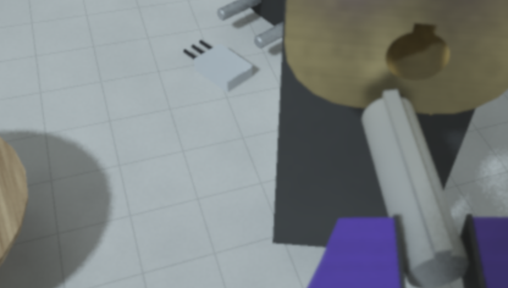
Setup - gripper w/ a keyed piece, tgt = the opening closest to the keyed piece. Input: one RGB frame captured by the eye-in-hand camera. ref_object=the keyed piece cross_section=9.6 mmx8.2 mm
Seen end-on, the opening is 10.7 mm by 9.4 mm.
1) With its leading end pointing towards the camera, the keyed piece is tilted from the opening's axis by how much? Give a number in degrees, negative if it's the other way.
3
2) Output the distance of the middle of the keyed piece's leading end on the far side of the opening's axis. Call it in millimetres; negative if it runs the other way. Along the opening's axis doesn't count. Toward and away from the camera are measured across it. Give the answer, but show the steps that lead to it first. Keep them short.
Leading end at [387, 115], opening at [417, 56]
Gap along the axis ≈ 2.1 mm
Pushed straight in, it lands at [387, 105]
Its miss has a component of 46.3 px further from the camera
Scale that way ≈ 4.79 px/mm
Offset = 46.3 / 4.79 = 9.7 mm
=> 9.7
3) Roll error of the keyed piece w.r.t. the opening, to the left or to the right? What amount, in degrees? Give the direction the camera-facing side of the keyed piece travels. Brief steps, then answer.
Across its leading end, its midline runs from [362, 118] to [412, 112]
Matched to the opening, that would run from [362, 116] to [412, 113]
So it's rolled about 6° to the left
=> 6 deg left
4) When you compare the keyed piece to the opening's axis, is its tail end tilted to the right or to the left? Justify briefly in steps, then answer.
Leading end at [387, 115]
20 mm back along its center line: [421, 220]
If it were straight, that would be at [393, 220]
The difference has a component of 28.1 px to the right
At about 7.4 px/mm, that's 28.1 / 7.4 = 3.8 mm
Its tail end leans asin(3.8 / 20) = 11° that way, so its leading end points to the left
=> right
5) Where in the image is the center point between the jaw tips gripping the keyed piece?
[428, 230]
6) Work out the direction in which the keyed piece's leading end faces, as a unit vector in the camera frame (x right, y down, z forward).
[-0.16, -0.74, 0.65]
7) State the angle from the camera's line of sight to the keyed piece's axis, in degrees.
49
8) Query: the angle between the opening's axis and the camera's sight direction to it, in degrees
40
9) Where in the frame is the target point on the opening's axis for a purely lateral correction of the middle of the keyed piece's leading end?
[418, 66]
